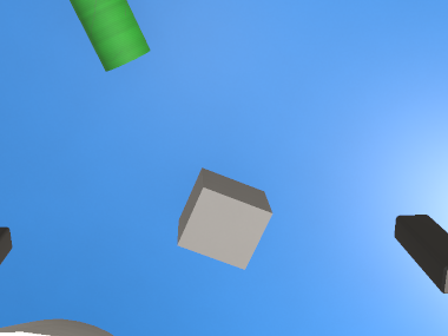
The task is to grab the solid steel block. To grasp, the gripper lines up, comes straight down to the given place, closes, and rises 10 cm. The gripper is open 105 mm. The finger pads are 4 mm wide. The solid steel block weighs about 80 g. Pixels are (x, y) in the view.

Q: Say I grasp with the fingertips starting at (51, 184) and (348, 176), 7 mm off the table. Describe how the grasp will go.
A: A finger catches its edge, and pushes it aside.
